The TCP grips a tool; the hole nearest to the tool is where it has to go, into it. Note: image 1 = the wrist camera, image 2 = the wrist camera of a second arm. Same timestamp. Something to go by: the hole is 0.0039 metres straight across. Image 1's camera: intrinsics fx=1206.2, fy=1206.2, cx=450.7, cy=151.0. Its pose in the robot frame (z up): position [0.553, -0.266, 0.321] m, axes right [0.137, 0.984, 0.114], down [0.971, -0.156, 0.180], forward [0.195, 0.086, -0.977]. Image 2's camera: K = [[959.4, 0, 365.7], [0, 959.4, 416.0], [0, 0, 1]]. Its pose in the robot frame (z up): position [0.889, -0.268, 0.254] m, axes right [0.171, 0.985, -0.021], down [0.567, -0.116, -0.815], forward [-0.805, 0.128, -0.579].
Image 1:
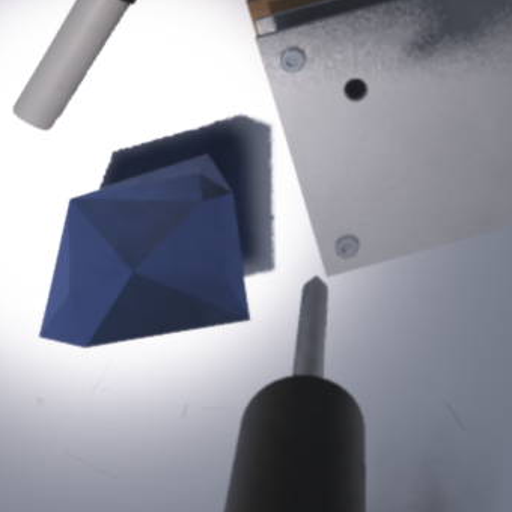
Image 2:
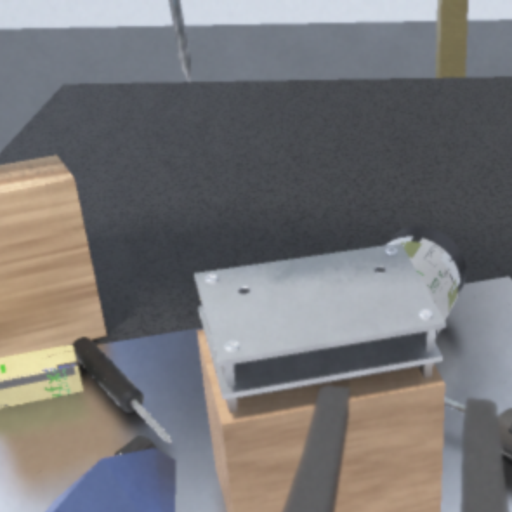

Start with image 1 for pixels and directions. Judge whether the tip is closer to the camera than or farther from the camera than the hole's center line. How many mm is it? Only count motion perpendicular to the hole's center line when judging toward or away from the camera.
Farther, 1 mm
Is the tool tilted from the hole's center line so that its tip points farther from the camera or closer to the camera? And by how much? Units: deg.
Farther, 4 deg
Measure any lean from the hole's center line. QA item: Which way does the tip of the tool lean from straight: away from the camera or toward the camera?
The tip leans 4° away from the camera.
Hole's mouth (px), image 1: (355, 89)
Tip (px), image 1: (316, 277)
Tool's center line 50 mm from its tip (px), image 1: (298, 483)
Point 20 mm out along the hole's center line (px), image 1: (364, 121)
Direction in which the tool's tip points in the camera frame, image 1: [-0.08, -0.26, 0.96]
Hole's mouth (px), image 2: (244, 290)
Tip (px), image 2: (189, 82)
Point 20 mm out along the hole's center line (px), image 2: (240, 242)
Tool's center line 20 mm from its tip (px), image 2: (176, 12)
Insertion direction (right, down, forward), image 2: [-0.02, 0.72, 0.69]
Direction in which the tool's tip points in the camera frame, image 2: [0.06, 0.76, 0.65]
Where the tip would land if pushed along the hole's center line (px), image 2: (212, 294)
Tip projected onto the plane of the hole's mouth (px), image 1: (297, 104)
